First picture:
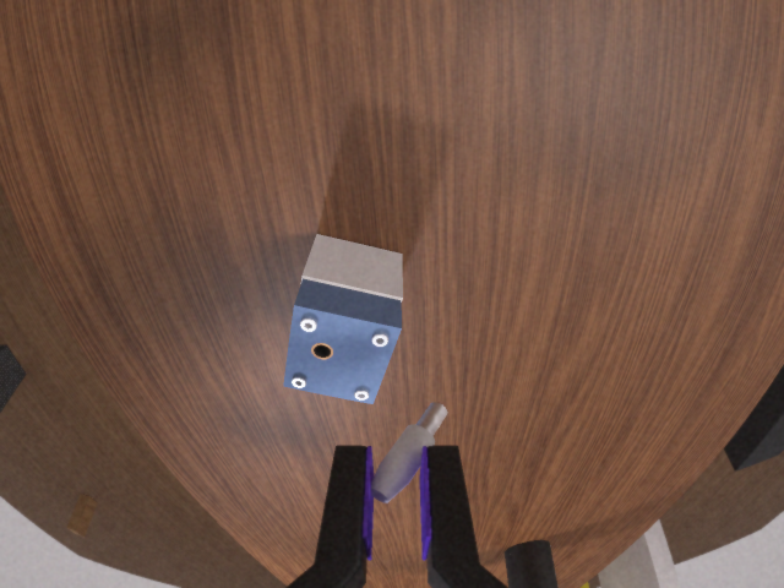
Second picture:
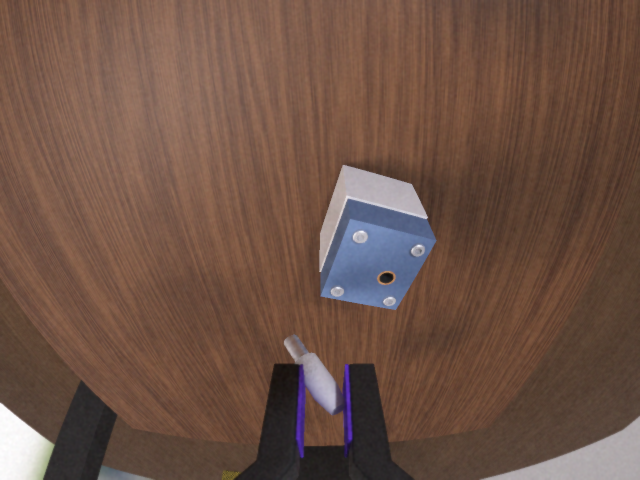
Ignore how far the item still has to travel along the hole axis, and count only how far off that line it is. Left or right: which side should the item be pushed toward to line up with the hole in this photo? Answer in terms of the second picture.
right
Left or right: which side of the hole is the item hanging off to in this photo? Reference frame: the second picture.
left
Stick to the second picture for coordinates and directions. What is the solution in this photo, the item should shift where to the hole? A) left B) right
B
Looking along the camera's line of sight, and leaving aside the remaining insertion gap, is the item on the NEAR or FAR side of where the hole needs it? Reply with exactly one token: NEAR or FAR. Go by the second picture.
FAR
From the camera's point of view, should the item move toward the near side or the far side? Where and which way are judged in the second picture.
Toward the near side.
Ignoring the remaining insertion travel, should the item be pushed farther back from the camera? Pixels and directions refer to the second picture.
No.
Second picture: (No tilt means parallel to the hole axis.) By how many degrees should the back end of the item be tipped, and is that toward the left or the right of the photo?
31°, toward the left.
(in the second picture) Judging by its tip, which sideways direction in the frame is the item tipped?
Left
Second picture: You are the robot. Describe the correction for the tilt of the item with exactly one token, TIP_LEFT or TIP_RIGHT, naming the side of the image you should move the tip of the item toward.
TIP_RIGHT
